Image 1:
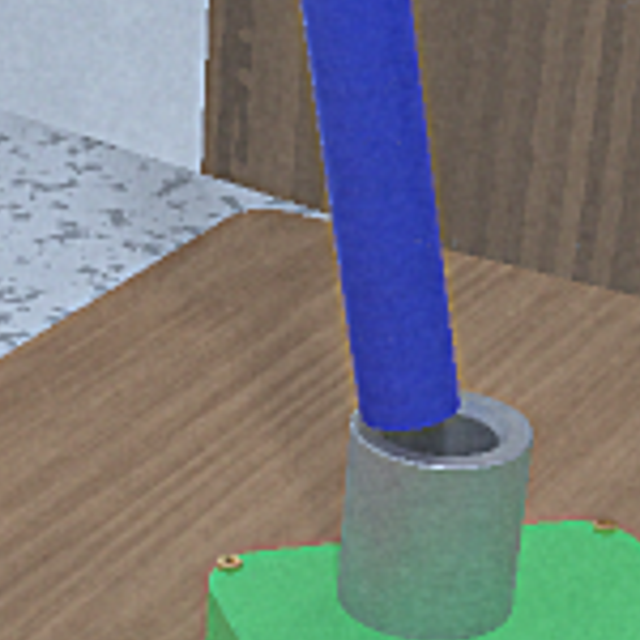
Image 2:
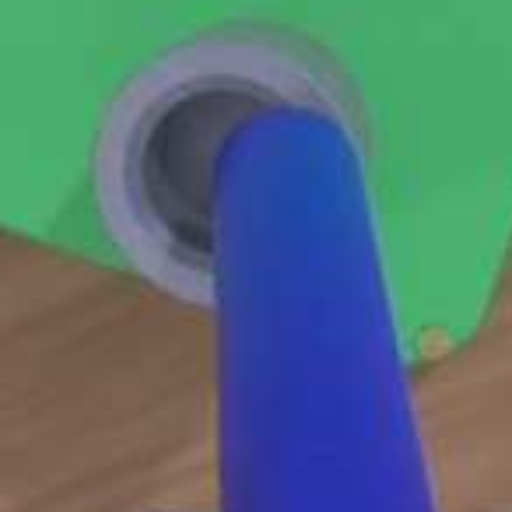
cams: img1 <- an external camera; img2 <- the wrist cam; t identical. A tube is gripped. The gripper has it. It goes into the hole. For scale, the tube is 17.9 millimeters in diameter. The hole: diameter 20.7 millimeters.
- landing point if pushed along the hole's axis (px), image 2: (291, 171)
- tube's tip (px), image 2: (286, 178)
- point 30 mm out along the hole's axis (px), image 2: (189, 215)
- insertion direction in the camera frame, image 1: [-0.03, 0.84, 0.54]
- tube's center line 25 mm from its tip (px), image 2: (295, 249)
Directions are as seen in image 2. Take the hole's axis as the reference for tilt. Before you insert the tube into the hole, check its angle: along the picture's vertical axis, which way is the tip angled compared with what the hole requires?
Up
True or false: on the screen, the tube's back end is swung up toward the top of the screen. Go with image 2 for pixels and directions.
False
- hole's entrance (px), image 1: (442, 425)
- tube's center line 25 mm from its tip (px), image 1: (392, 276)
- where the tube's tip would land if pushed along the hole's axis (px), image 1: (407, 437)
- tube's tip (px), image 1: (410, 410)
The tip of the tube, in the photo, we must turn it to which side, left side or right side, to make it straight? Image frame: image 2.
right
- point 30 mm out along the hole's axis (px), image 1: (457, 269)
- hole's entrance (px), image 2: (223, 176)
